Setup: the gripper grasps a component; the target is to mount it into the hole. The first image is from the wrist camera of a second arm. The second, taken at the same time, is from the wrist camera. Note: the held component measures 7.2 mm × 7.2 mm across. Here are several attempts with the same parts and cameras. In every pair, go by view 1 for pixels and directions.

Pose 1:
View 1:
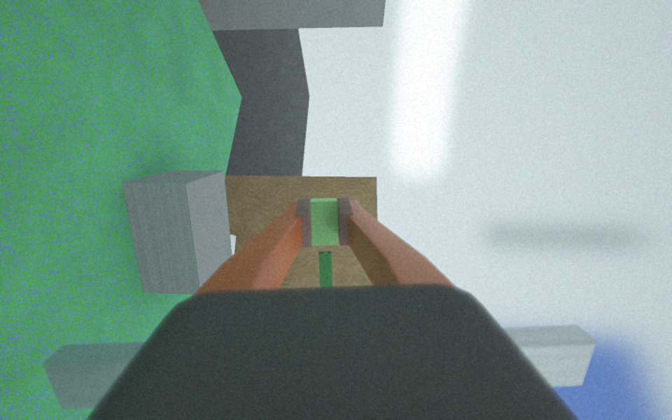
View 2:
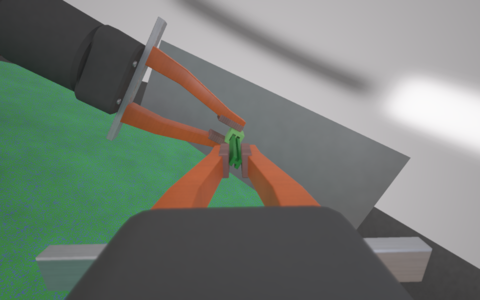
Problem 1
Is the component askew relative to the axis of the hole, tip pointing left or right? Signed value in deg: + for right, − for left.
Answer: 0

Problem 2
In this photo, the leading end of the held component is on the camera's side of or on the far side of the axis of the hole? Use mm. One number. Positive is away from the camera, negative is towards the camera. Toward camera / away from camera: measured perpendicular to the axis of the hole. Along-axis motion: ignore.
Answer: -0.3
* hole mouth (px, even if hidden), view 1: (324, 241)
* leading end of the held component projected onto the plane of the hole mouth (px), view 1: (324, 241)
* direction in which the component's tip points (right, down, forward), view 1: [-0.02, -0.99, -0.16]

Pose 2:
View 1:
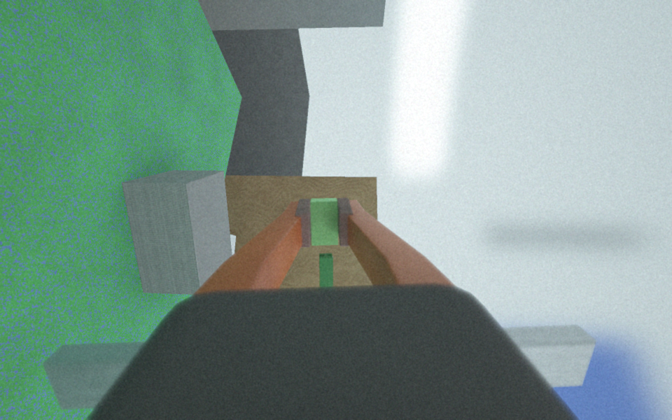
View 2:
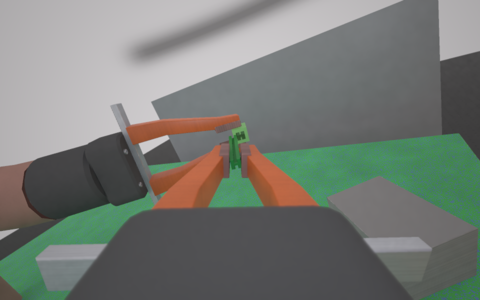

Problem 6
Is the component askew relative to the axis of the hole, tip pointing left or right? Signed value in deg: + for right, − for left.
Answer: 1

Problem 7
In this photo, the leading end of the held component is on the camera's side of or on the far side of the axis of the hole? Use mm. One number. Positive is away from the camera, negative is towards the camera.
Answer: -7.6
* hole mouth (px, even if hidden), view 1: (324, 241)
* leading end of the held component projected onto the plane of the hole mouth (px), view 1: (325, 245)
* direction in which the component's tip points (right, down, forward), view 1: [0.00, -0.98, -0.18]

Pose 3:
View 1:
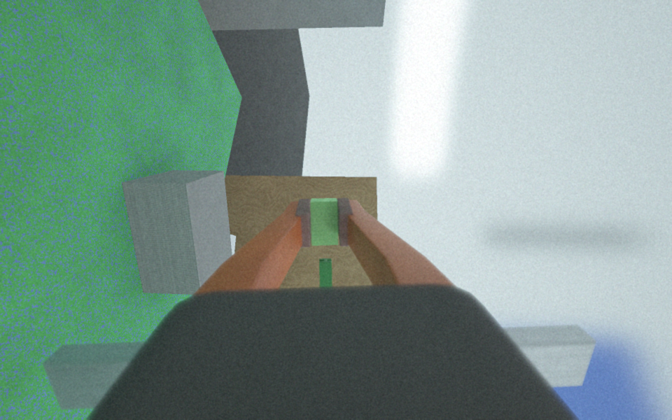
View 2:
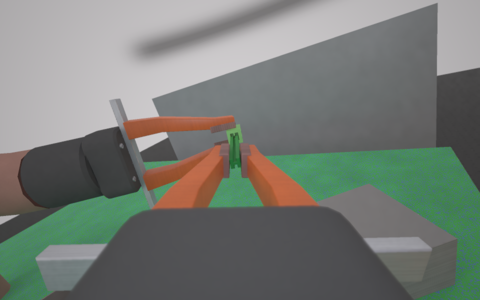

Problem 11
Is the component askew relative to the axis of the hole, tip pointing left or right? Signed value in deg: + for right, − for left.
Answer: 0

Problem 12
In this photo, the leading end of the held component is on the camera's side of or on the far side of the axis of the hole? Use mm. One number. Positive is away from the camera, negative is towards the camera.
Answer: 0.0
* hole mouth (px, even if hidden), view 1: (324, 241)
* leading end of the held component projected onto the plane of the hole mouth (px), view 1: (324, 241)
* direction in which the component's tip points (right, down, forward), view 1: [-0.02, -0.99, -0.16]
